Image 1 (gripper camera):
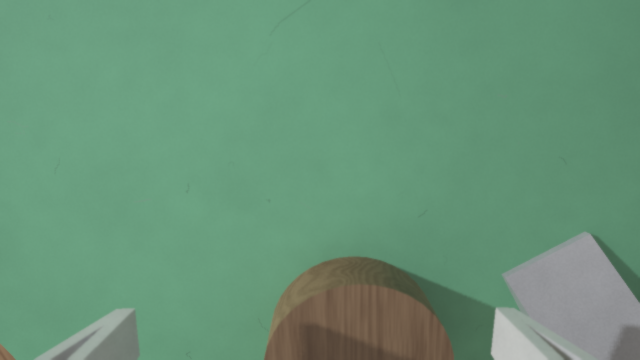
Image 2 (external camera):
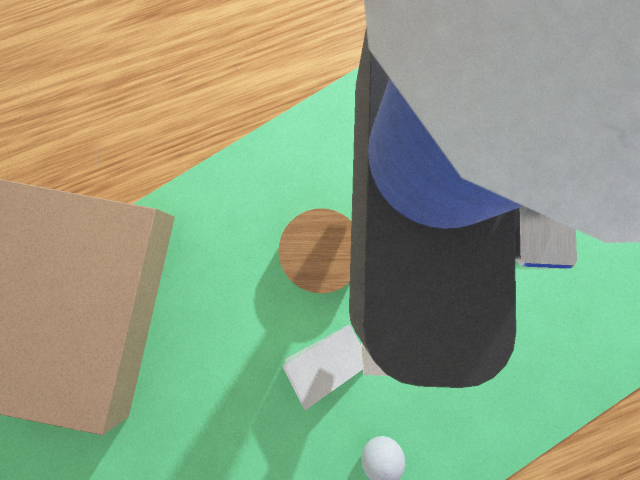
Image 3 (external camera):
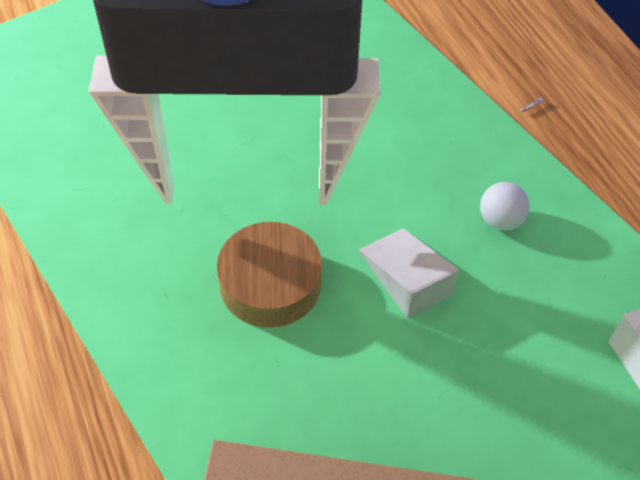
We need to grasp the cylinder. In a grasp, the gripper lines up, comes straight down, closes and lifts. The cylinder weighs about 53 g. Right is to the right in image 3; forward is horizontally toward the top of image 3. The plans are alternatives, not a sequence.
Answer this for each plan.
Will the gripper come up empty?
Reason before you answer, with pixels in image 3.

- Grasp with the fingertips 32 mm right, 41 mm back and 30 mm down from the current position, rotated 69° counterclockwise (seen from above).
Open fingertips: (266, 334) and (320, 220)
Their height above the table: 21 mm
Way in: clear.
The fingers overlap it by 3 mm from their tips.
Width at the pads: 64 mm
Once gripped, the pads press on it about 20° from head-on.
Weight: about 53 g
Center of mass: (270, 273), 18 mm horizontally from the middle of where it's gripped
The pads can hold that.
Answer: No

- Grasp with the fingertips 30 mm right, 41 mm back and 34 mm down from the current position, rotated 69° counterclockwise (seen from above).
Open fingertips: (263, 336) and (317, 223)
Their height above the table: 17 mm
Way in: clear.
The fingers overlap it by 7 mm from their tips.
Width at the pads: 65 mm
Once gripped, the pads press on it about 15° from head-on.
Weight: about 53 g
Center of mass: (270, 273), 16 mm horizontally from the middle of where it's gripped
The pads can hold that.
Answer: No

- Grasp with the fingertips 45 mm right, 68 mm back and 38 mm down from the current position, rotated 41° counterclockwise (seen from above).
Open fingertips: (257, 358) and (369, 275)
Their height above the table: 13 mm
Way in: clear.
Between the pads: nothing. They close 3 mm to the side of it.
Answer: Yes

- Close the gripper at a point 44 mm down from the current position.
Open fingertips: (180, 234) and (318, 235)
Their height above the table: 7 mm
Way in: clear.
The fingers overlap it by 17 mm from their tips.
They only catch its edge, so the first finger pushes it aside.
Answer: Yes

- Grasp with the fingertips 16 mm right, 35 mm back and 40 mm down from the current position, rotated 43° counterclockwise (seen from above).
Open fingertips: (214, 315) and (322, 234)
Their height above the table: 12 mm
Way in: clear.
The fingers overlap it by 12 mm from their tips.
Width at the pads: 67 mm
Once gripped, the pads press on it head-on.
Weight: about 53 g
Center of mass: (270, 273), 1 mm horizontally from the middle of where it's gripped
The pads can hold that.
Answer: No

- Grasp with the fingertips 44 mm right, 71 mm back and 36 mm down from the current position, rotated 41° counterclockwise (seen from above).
Open fingertips: (255, 361) and (368, 278)
Their height above the table: 15 mm
Way in: clear.
Between the pads: nothing. They close 5 mm to the side of it.
Answer: Yes
